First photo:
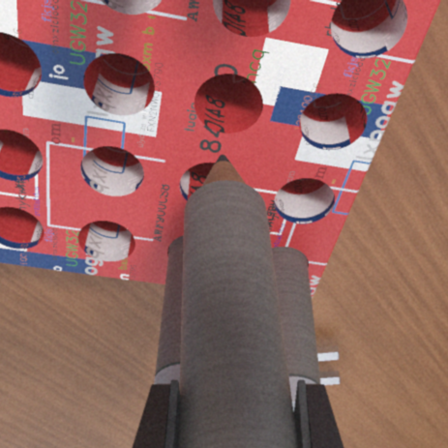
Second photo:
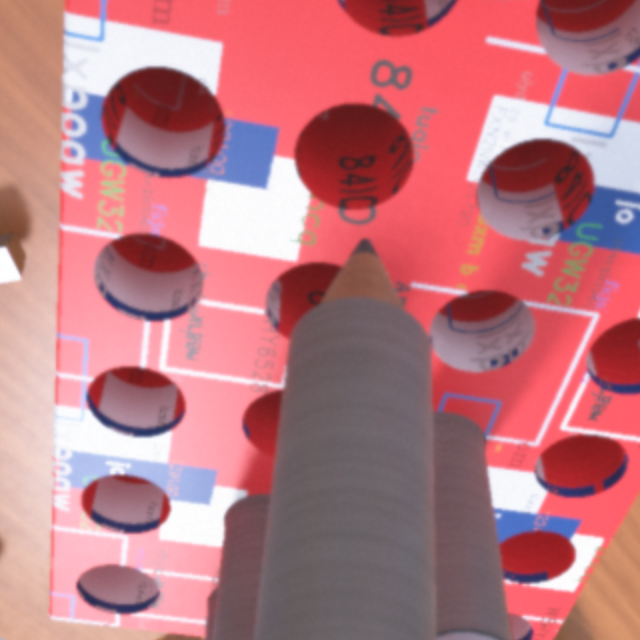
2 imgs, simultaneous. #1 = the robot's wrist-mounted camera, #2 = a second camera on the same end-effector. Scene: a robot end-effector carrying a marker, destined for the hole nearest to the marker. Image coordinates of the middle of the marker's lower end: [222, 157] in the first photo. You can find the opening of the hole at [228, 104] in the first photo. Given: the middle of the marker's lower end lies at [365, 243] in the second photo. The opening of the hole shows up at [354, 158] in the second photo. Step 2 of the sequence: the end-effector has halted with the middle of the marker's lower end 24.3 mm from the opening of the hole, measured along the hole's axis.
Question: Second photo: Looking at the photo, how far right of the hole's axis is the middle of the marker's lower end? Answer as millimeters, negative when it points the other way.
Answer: 1.3
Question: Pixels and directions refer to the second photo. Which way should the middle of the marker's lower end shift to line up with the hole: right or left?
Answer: left
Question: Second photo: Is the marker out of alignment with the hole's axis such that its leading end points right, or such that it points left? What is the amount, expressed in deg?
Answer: right, 2.9 degrees
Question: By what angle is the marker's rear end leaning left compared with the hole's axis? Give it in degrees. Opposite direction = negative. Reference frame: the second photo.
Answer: 2.9
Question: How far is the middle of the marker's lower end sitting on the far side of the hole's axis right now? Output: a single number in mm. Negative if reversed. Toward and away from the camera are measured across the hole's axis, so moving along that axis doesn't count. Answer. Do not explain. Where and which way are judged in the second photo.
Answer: -0.3
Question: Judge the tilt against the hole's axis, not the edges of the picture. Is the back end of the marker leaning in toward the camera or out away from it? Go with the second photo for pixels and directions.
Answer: away
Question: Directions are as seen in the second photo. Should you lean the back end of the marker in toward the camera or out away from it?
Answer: toward
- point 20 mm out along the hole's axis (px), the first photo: [227, 146]
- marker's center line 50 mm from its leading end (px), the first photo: [230, 300]
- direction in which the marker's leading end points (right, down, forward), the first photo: [-0.05, -0.65, 0.76]
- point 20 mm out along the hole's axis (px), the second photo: [355, 228]
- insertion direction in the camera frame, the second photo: [0.00, -0.69, 0.72]
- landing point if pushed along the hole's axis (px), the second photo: [362, 156]
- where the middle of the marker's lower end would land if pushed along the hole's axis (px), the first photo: [224, 105]
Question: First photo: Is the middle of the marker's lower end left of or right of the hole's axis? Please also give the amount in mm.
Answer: left, 1.3 mm
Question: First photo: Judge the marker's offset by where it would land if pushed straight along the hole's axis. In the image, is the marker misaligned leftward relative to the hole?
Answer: Yes
